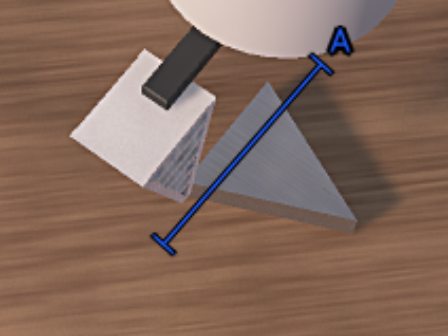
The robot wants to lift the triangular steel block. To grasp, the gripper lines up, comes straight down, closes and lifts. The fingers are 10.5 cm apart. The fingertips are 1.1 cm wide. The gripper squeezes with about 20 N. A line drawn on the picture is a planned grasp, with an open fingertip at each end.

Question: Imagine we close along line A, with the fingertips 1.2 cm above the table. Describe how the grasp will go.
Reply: It's held firmly, and lifts cleanly.
